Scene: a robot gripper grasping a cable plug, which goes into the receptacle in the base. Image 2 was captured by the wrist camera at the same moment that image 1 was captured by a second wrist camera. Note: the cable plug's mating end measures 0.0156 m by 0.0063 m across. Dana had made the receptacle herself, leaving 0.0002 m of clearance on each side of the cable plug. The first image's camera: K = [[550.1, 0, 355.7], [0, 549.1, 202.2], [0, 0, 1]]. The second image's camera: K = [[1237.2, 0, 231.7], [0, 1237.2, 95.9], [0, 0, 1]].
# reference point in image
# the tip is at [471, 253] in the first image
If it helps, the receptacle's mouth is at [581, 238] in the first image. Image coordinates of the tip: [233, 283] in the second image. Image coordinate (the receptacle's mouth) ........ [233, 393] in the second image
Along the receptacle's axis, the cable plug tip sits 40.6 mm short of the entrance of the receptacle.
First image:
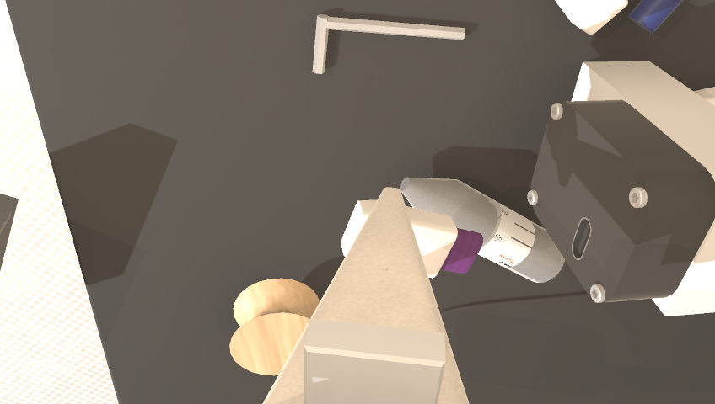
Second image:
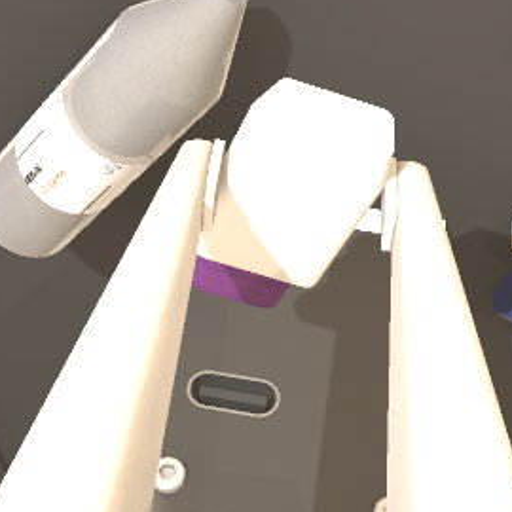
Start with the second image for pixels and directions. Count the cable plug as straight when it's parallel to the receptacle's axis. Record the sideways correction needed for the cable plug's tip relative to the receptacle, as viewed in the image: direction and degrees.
Right, 18°
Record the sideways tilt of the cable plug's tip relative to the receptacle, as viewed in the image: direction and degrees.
Left, 18°
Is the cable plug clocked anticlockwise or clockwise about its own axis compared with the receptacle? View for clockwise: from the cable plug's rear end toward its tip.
anticlockwise
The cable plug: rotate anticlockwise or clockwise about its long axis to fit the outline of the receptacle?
clockwise
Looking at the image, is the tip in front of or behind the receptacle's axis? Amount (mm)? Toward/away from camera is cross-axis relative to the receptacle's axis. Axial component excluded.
4.5 mm in front
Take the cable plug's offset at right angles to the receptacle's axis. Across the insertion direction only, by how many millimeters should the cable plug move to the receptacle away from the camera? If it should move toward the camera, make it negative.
+4.5 mm
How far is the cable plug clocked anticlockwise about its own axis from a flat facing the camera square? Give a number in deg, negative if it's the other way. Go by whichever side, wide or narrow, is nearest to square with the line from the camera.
+19
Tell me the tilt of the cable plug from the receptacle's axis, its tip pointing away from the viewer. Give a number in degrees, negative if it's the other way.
+3
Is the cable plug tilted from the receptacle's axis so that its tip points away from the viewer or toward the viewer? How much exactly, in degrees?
3° away
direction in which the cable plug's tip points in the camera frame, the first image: [0.93, 0.21, 0.30]
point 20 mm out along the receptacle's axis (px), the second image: [234, 332]
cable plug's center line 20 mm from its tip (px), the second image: [277, 212]
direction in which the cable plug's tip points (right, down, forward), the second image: [-0.31, 0.62, 0.72]
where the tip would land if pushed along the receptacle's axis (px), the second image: [231, 415]
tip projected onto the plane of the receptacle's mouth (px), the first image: [587, 246]
